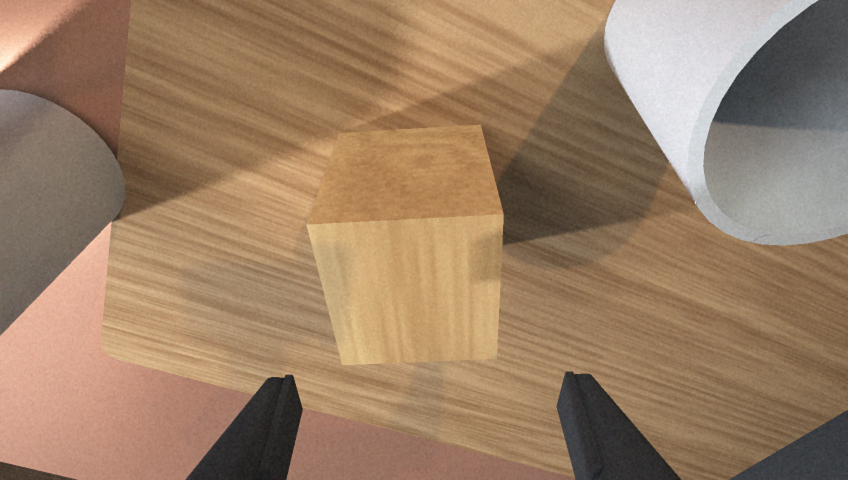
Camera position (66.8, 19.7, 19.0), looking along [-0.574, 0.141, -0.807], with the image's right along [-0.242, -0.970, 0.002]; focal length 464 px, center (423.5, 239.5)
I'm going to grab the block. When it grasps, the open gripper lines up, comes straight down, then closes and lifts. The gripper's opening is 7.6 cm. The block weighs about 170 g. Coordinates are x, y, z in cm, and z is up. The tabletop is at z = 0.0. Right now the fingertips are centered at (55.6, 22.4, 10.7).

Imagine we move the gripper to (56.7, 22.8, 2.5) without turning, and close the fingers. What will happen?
It's held firmly, and lifts cleanly.

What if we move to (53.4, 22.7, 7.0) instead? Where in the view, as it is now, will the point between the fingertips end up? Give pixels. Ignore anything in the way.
(433, 343)
